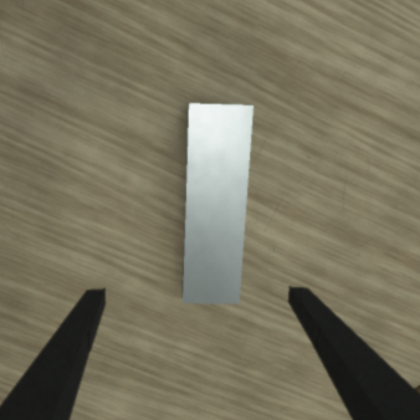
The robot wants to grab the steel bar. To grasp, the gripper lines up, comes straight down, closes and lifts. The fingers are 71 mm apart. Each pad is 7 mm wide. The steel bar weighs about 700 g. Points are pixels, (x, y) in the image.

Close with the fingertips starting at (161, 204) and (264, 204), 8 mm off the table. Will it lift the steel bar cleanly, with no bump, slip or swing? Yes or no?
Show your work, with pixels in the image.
Way in: clear.
The fingers overlap it by 8 mm from their tips.
Width at the pads: 39 mm
Once gripped, the pads press on it head-on.
Weight: about 700 g
Center of mass: (214, 206), 2 mm horizontally from the middle of where it's gripped
The pads can hold that.
Answer: Yes
